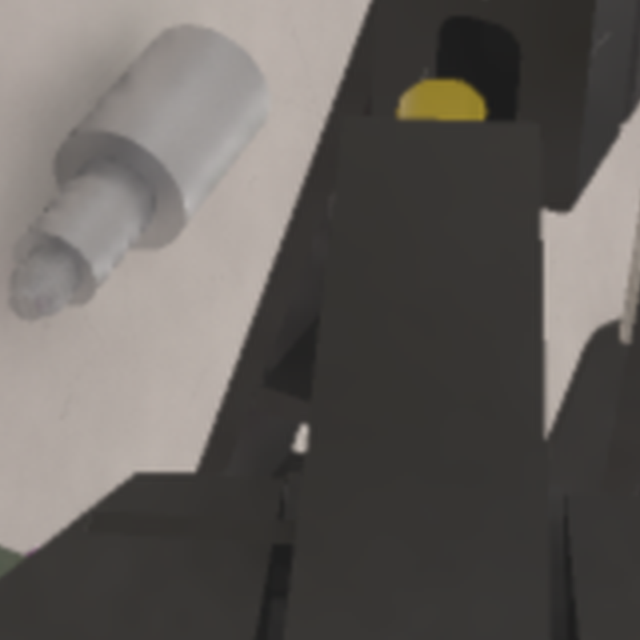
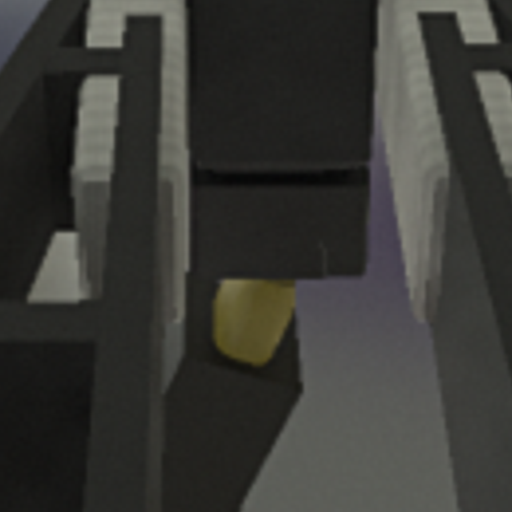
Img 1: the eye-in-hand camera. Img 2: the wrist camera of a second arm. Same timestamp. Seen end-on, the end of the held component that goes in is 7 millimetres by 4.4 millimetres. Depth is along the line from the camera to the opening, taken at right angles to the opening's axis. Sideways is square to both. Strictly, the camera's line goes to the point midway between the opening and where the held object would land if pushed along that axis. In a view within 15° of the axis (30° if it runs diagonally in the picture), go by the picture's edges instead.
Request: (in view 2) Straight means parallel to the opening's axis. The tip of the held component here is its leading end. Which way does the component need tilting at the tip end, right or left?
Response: Left
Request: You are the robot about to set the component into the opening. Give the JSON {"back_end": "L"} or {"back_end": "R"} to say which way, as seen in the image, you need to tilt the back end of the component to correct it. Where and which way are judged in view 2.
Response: {"back_end": "R"}
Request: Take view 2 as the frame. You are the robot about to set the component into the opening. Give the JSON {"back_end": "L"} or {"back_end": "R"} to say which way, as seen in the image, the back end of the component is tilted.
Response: {"back_end": "L"}
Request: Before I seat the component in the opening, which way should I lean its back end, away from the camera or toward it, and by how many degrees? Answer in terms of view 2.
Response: Away from the camera, by 2 degrees.
